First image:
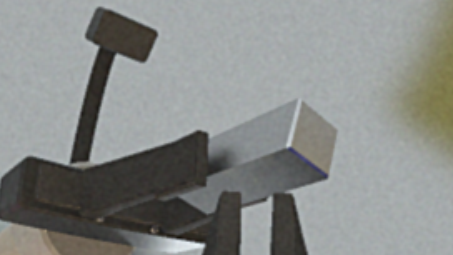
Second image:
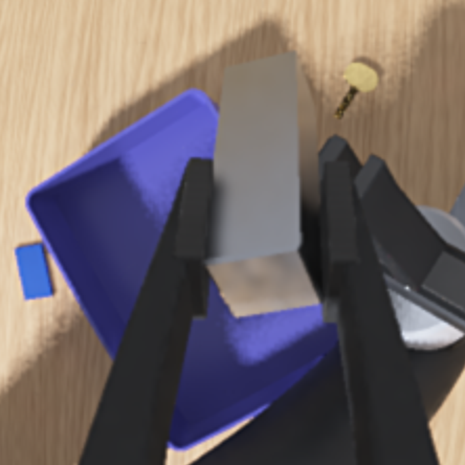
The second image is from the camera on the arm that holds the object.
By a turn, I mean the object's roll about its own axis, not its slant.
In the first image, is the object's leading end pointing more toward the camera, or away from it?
toward

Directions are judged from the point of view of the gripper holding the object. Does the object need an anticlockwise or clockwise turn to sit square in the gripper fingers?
clockwise

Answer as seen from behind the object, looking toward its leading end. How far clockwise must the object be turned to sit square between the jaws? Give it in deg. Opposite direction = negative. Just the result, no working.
18
